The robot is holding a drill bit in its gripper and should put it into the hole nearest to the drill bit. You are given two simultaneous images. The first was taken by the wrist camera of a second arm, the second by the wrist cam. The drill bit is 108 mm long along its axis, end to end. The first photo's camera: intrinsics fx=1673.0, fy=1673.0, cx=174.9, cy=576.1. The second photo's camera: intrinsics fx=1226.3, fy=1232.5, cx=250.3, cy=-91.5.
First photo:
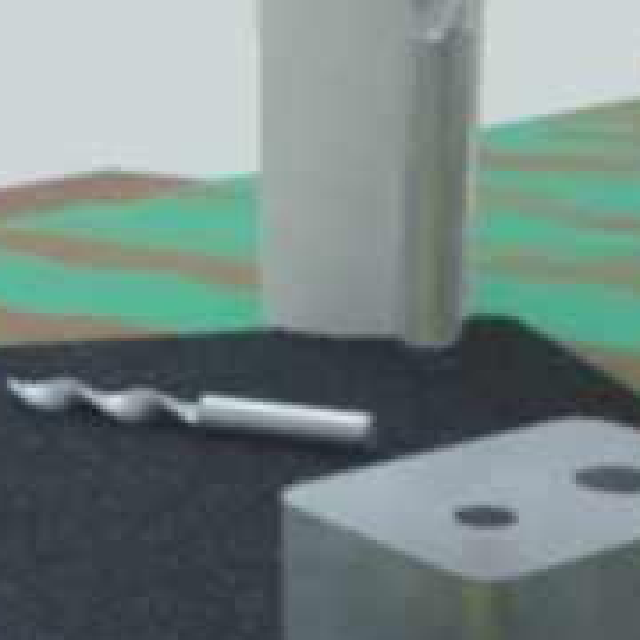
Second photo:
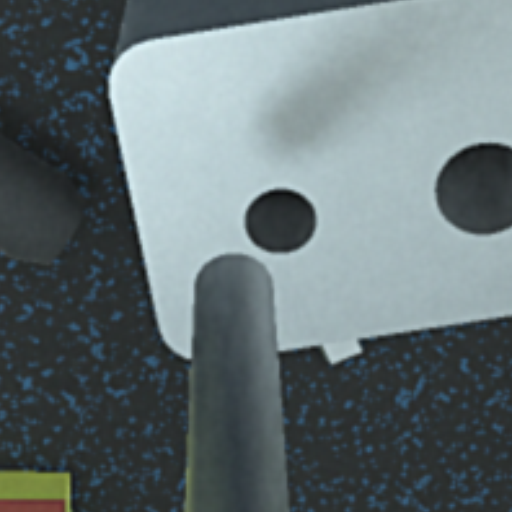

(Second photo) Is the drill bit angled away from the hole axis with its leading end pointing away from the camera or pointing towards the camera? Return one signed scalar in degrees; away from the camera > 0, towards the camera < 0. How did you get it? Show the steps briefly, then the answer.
If it were straight, the drill bit would be seen about 33° from end-on
It's seen about 33° from end-on
Its rear end leans 33 - 33 = 0°
So: 0
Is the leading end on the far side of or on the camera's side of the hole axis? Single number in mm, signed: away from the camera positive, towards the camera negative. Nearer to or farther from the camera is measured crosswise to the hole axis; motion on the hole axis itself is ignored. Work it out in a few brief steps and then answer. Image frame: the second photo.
The second photo: leading end at (233, 283), hole at (280, 221)
The first photo: leading end at (428, 341), hole at (485, 516)
Let g be the gap along the axis, d the offset away from the second photo's camera, and s the offset to the right in the second photo
s ≈ -7.0 mm
In the second photo it looks 7.3 mm out along the axis: 0.5 g + 0.86 d + 0.03 s = 7.3
In the first photo it looks 28.2 mm out along the axis: 0.94 g - 0.26 d + 0.2 s = 28.2
Solving: g = 29.2 mm, d = -8.2 mm
So: -8.2
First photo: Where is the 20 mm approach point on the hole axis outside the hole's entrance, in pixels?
(491, 400)
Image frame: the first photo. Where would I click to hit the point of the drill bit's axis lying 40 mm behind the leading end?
(436, 86)
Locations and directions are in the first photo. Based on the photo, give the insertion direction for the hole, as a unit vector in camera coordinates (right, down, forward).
[0.03, 0.93, 0.37]
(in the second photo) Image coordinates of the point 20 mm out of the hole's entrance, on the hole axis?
(286, 296)
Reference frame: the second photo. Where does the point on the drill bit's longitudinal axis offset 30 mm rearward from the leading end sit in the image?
(236, 445)
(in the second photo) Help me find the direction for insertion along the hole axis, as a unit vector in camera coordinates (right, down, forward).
[-0.02, -0.27, 0.96]
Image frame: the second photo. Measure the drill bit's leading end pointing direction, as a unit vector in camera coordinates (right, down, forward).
[-0.02, -0.27, 0.96]
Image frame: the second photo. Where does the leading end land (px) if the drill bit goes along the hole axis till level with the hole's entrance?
(232, 174)
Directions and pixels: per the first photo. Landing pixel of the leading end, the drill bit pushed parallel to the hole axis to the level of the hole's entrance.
(422, 509)
